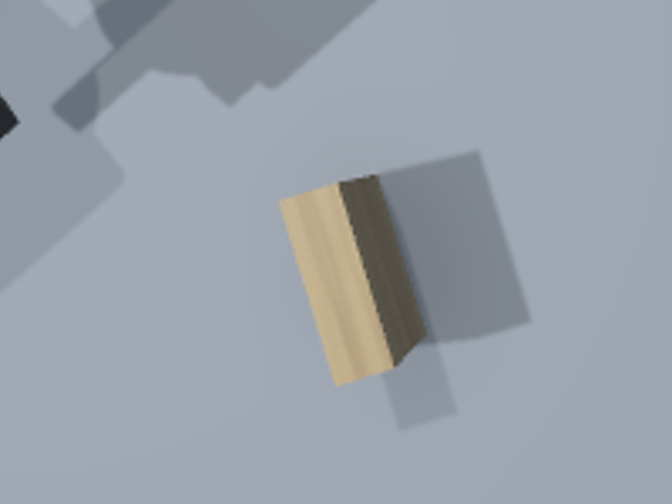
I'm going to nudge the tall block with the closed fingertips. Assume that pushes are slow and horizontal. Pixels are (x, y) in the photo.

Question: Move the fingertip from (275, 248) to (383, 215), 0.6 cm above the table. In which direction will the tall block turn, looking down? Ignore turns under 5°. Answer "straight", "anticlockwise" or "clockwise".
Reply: clockwise
